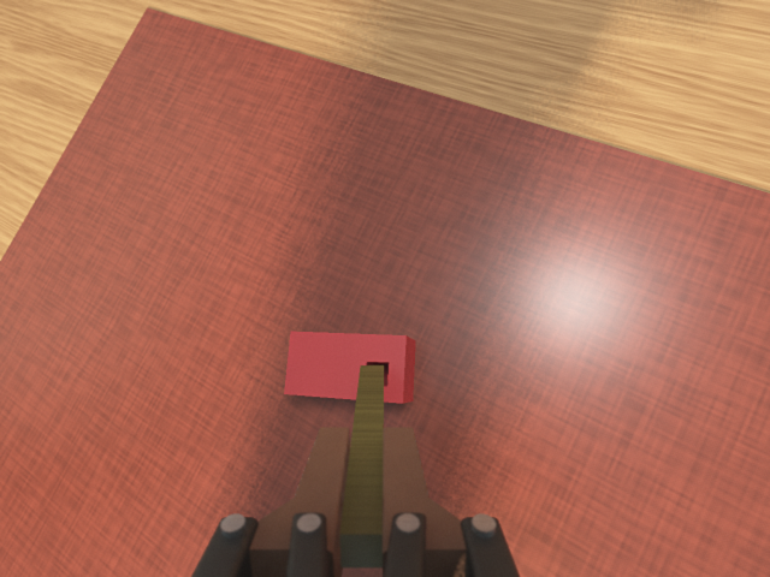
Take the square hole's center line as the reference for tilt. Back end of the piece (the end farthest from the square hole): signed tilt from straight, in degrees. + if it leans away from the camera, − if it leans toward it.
-16.4°
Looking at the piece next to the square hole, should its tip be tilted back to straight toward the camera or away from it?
Its tip should be tilted back toward the camera.
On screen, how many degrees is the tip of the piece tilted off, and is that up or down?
27.1°, up
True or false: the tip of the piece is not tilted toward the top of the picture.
False
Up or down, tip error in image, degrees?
Up 27.1°
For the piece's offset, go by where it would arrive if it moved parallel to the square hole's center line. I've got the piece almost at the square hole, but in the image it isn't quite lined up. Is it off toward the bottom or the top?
bottom
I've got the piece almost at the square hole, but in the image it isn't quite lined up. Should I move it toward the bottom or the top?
top
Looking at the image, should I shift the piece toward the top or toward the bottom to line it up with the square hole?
Shift it toward the top of the image.
